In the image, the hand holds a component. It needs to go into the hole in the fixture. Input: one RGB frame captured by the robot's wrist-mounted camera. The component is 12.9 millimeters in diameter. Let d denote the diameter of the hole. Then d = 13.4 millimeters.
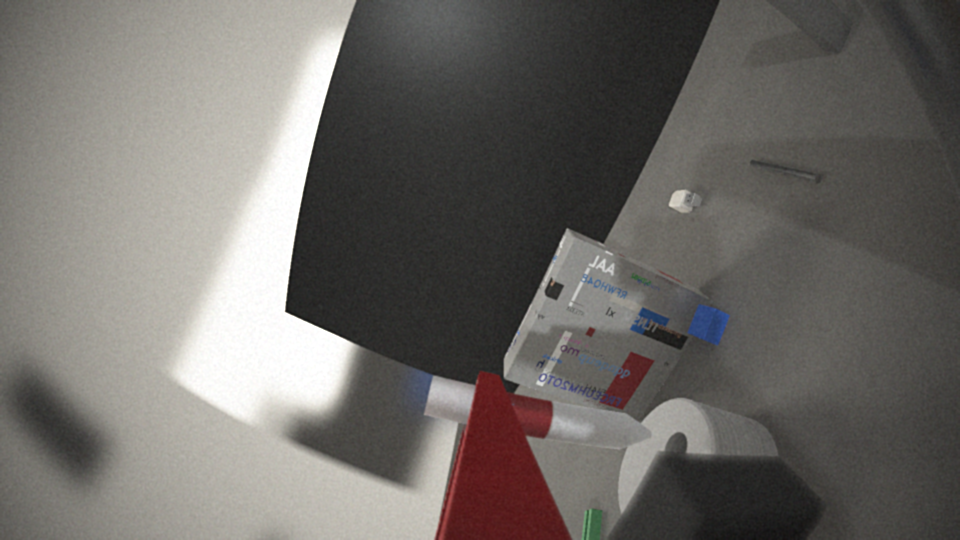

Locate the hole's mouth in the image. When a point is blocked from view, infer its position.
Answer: [675, 448]
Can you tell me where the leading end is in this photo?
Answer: [649, 434]
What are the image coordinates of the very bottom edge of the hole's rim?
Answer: [670, 465]
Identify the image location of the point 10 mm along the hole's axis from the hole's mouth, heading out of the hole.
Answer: [655, 444]
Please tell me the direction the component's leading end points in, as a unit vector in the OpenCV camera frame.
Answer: [0.97, 0.24, 0.05]
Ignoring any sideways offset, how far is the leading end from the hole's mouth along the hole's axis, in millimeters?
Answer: 15.2 mm
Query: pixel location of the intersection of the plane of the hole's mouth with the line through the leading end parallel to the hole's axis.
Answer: [679, 442]
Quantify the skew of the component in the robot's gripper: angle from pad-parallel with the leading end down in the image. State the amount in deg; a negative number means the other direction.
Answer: 0.0
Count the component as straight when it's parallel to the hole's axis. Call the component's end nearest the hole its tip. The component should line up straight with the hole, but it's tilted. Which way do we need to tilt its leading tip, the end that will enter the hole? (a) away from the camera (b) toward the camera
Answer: a
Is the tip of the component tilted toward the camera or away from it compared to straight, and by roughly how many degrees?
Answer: Toward the camera, 3.7°
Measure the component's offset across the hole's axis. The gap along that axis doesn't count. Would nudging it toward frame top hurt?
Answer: Yes
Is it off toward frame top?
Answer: Yes
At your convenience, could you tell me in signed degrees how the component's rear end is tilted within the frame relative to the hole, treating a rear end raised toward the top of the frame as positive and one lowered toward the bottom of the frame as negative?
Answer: -6.9°
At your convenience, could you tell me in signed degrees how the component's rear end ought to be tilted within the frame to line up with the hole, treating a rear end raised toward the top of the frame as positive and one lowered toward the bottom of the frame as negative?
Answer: +6.9°
